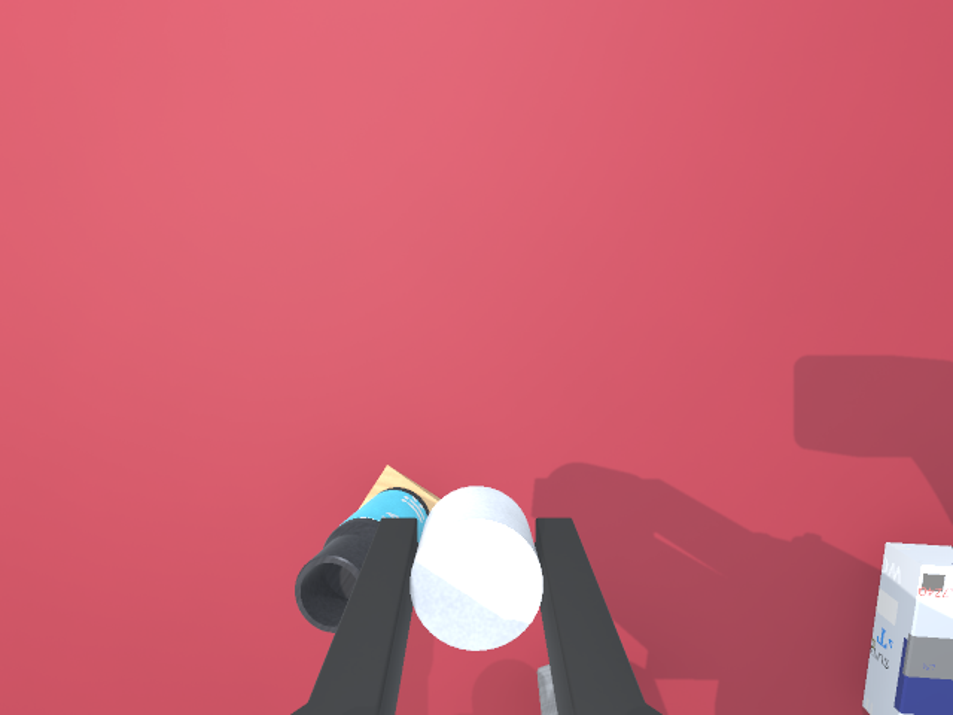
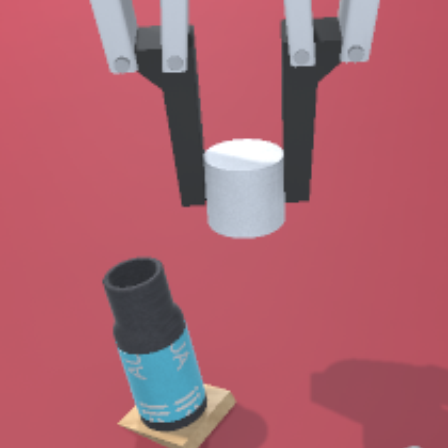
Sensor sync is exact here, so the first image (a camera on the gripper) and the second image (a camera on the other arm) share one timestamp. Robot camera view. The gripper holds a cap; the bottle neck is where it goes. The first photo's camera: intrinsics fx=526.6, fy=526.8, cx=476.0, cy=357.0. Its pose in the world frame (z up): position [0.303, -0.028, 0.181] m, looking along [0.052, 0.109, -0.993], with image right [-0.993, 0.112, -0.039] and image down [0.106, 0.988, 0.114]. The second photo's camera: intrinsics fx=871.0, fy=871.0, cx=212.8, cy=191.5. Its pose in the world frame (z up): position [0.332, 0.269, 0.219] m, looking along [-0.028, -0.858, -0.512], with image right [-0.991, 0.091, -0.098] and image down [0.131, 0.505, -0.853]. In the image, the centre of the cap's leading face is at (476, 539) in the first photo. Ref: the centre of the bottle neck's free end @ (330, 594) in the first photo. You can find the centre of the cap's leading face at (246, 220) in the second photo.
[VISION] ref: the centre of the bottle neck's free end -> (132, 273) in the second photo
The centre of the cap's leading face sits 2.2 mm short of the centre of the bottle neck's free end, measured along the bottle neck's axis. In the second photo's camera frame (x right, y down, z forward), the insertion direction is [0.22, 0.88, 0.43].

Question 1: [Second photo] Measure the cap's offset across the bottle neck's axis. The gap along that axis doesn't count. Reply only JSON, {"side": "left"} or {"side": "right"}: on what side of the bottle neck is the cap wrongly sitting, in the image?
{"side": "right"}

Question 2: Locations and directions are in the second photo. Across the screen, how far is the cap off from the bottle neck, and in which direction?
40 mm to the right

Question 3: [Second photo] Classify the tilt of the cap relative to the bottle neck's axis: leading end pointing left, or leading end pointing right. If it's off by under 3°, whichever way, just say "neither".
left

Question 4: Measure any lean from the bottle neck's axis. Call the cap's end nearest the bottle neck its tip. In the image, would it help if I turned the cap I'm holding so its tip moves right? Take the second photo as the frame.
Yes

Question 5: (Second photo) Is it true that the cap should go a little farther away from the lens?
No

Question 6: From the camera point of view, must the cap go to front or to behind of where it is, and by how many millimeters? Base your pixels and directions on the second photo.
To front, 10 mm
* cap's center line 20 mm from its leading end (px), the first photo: (476, 576)
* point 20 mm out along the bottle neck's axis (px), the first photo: (290, 639)
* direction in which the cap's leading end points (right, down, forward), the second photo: [0.06, 0.90, 0.43]
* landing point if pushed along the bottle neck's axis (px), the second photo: (247, 225)
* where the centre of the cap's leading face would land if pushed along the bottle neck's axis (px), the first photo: (477, 535)
